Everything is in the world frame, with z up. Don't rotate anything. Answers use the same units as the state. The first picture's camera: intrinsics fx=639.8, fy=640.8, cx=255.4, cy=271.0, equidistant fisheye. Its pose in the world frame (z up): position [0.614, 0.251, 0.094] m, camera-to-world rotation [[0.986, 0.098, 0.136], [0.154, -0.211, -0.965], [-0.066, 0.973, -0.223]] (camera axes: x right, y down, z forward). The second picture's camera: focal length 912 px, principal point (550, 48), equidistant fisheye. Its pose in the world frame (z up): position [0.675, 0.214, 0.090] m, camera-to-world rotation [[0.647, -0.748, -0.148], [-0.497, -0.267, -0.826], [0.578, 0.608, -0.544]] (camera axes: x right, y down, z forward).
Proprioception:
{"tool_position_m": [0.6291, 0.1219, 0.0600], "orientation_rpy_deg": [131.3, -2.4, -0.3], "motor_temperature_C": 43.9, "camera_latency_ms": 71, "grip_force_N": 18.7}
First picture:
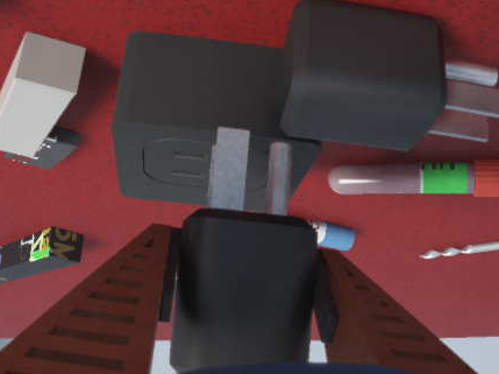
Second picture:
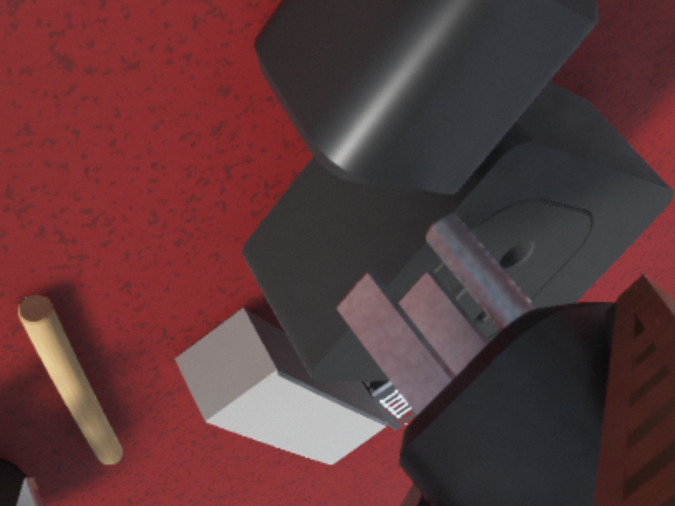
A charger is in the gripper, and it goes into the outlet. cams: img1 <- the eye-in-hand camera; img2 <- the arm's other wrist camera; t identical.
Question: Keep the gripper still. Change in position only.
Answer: [0.0000, 0.0000, 0.0000]
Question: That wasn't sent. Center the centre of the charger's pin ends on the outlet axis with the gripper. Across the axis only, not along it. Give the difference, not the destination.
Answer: [-0.0076, -0.0325, 0.0000]
